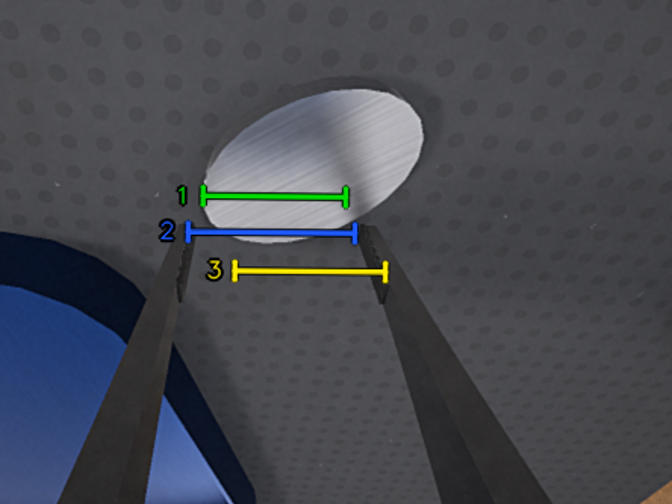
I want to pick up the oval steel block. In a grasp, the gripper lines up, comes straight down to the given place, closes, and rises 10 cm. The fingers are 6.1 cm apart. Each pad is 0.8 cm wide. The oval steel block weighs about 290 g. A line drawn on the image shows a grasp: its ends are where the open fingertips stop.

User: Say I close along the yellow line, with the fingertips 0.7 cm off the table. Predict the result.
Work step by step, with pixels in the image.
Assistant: Open fingertips: (234, 270) and (385, 272)
Way in: clear.
Between the pads: nothing. They close 1.6 cm to the side of it.
Answer: The fingers miss it, and close on air.
